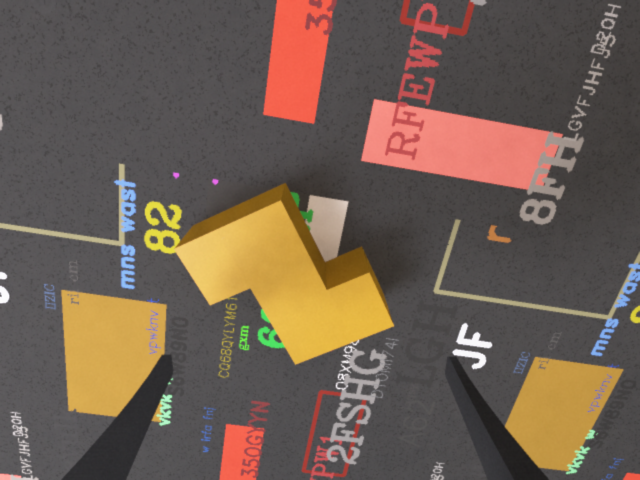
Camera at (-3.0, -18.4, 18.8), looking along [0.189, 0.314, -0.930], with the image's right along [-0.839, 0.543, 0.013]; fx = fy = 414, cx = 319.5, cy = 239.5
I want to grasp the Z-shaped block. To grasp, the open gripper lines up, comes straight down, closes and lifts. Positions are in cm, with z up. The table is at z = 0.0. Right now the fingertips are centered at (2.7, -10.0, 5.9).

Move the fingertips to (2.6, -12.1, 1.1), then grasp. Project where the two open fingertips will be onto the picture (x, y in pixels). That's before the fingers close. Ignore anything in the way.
(177, 265) and (398, 268)

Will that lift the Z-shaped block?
Yes

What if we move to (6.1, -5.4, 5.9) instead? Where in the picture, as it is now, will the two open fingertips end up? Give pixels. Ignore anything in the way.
(182, 472) and (423, 473)

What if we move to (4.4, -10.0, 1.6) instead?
(174, 320) and (388, 322)
